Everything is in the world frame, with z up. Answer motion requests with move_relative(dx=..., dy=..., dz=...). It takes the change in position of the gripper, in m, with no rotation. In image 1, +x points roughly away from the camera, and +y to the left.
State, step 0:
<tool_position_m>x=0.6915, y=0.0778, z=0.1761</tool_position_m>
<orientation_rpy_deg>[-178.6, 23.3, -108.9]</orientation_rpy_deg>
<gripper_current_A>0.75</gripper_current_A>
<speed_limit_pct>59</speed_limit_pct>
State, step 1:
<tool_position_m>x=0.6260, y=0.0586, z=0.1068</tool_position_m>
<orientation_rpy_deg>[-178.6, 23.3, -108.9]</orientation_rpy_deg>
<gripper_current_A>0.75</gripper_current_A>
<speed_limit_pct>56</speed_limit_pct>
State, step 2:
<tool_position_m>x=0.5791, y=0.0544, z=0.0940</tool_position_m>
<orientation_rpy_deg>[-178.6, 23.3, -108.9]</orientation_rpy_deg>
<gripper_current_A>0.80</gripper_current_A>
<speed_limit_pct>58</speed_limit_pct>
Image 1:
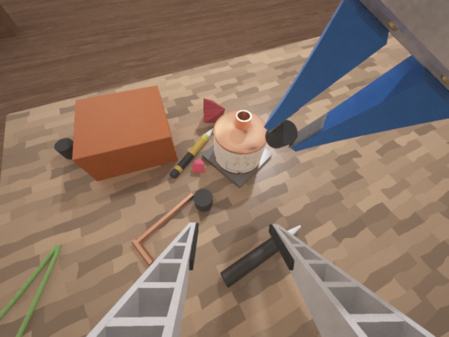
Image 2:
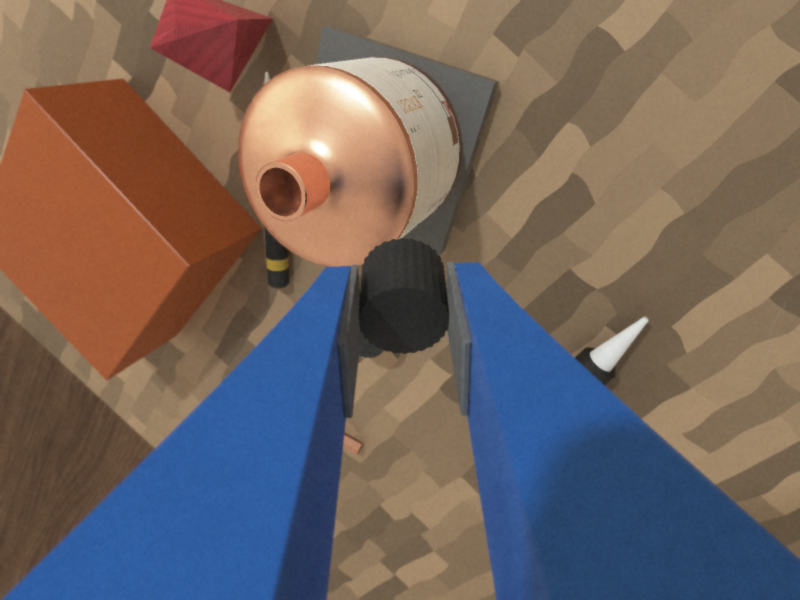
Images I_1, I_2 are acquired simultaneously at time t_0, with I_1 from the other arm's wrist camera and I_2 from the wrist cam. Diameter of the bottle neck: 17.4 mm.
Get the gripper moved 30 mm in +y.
move_relative(dx=0.0000, dy=0.0300, dz=0.0000)
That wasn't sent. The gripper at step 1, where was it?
x=0.6260, y=0.0586, z=0.1068
